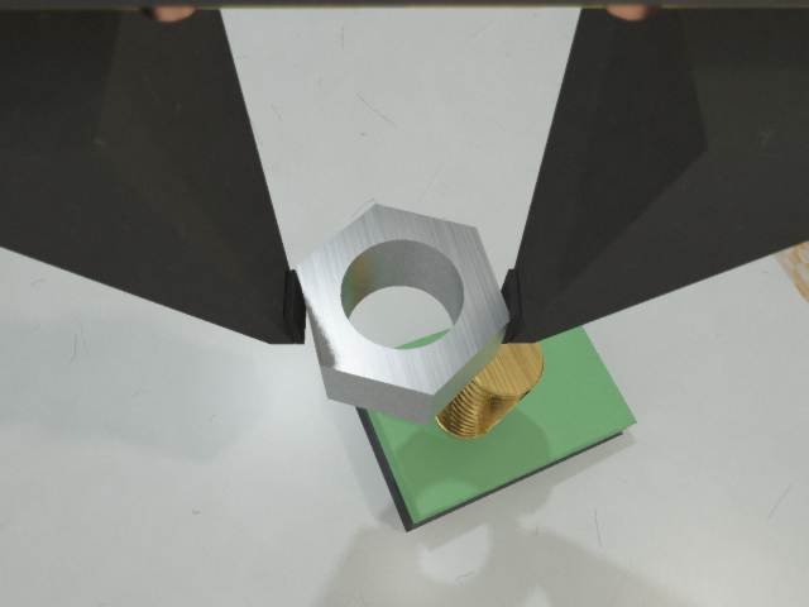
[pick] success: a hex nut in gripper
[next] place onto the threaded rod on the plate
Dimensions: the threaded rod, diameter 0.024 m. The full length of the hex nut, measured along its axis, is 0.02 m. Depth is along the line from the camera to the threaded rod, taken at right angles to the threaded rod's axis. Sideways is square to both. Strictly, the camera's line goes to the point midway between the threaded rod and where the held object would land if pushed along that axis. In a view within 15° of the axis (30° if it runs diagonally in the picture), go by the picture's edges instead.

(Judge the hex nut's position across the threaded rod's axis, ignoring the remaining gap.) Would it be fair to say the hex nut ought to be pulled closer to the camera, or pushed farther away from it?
pushed
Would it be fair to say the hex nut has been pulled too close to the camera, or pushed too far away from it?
pulled
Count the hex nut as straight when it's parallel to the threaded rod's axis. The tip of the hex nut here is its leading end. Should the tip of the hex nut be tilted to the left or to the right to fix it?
The tip should be tilted to the left.
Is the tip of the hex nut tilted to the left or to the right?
The tip is tilted to the right.
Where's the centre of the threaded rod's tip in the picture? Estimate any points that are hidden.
(505, 355)
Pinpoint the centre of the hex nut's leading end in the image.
(400, 333)
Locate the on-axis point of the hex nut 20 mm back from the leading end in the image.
(402, 293)
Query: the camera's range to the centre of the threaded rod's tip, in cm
18.2 cm
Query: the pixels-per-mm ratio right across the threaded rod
3.6
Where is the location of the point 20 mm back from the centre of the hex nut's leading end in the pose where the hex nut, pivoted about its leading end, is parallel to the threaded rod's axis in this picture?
(415, 294)
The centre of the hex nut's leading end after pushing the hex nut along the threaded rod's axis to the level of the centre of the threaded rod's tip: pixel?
(383, 375)
